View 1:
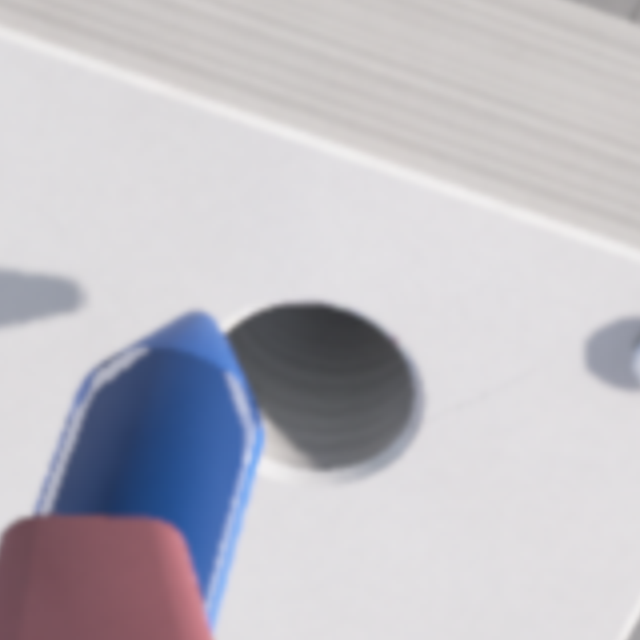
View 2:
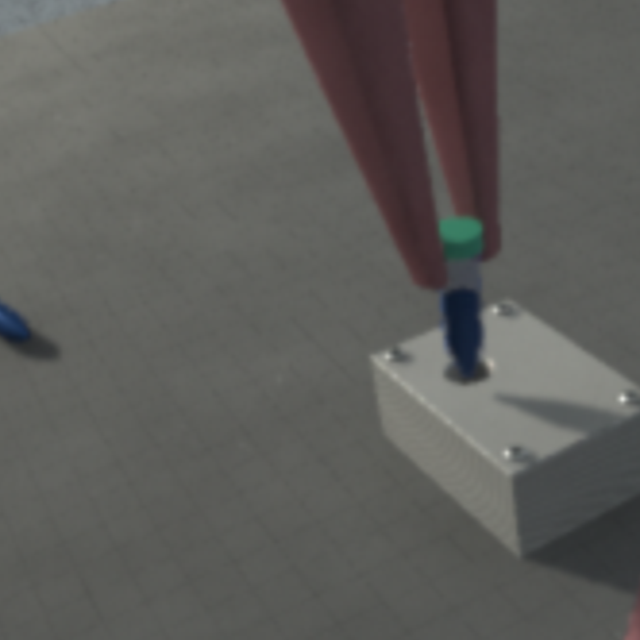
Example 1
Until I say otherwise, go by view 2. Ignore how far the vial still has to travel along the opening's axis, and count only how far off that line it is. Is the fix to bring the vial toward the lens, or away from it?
Away from the lens, 9.6 mm.
